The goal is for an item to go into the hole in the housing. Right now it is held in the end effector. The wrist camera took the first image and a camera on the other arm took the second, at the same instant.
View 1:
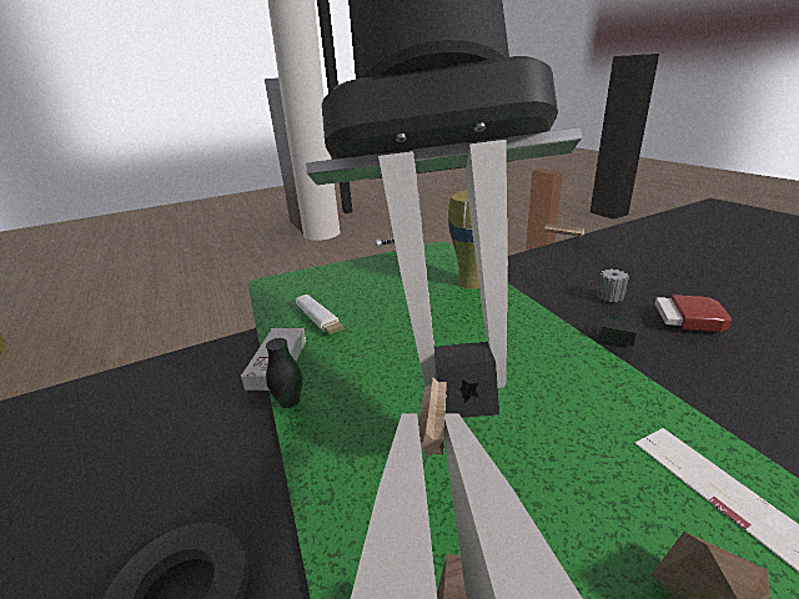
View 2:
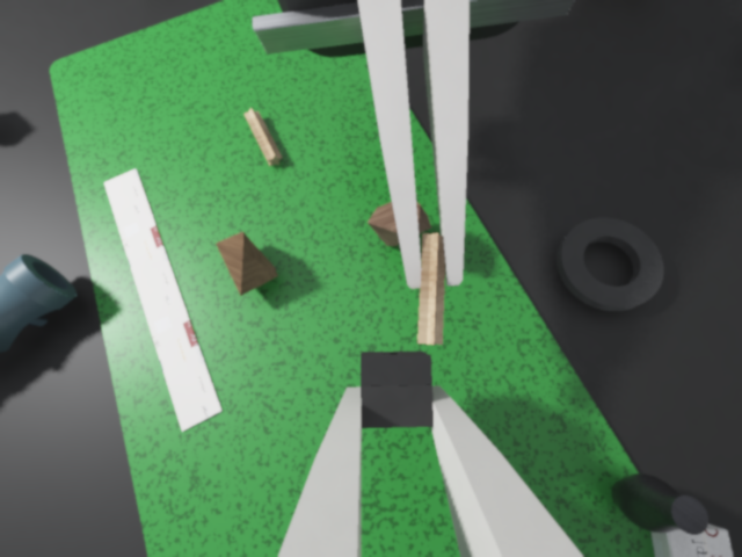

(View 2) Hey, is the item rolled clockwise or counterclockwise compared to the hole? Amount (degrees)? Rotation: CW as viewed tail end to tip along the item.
clockwise, 7°

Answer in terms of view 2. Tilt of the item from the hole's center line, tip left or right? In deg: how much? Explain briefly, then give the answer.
Tip at (428, 343)
30 mm back along its center line: (432, 263)
If it were straight, that would be at (426, 263)
The difference has a component of 5.9 px right
At about 2.67 px/mm, that's 5.9 / 2.67 = 2.2 mm
Its tail end leans asin(2.2 / 30) = 4° that way, so its tip points left
So: left, 4°

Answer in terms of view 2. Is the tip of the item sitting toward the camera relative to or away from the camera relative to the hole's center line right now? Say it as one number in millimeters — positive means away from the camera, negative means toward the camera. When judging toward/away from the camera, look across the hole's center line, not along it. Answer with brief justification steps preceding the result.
View 2: tip at (428, 343), hole at (393, 353)
View 1: tip at (436, 387), hole at (467, 391)
Let g be the gap along the axis, d the offset away from view 2's camera, and s the offset to the right in view 2
s ≈ 13.3 mm
In view 2 it looks 3.4 mm out along the axis: 1.0 g + 0.08 d = 3.4
In view 1 it looks -3.6 mm out along the axis: 0.45 g + 0.87 d - 0.2 s = -3.6
Solving: g = 3.6 mm, d = -3.0 mm
So: -3.0
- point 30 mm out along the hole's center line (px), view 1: (476, 430)
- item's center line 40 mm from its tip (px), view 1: (430, 445)
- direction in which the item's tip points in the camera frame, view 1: [0.12, -0.26, 0.96]
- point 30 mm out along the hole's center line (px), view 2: (391, 274)
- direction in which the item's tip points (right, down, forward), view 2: [-0.06, 0.99, -0.12]
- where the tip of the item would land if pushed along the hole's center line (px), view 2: (429, 353)
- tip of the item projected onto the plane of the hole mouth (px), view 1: (436, 384)

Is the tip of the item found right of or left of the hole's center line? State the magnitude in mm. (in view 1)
left, 12.7 mm

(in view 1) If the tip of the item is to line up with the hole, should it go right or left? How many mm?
right, 12.7 mm
